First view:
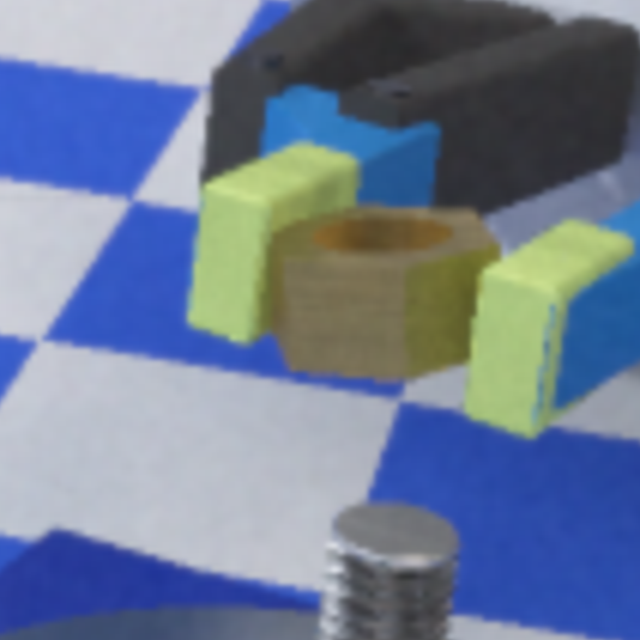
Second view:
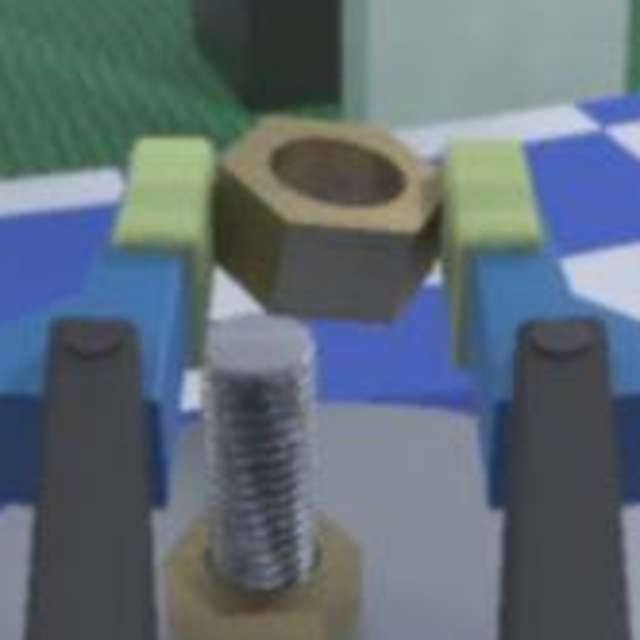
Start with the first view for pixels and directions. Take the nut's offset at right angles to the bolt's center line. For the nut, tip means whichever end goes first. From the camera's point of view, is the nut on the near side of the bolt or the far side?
The far side.
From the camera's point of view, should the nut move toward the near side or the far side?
Toward the near side.
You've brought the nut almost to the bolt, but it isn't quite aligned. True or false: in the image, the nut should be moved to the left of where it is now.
False
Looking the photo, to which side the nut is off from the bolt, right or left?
Left
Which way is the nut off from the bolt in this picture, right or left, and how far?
Left, 3.0 mm
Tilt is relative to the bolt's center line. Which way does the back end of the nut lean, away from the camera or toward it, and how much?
Away from the camera, 5 degrees.
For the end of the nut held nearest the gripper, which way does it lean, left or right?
left
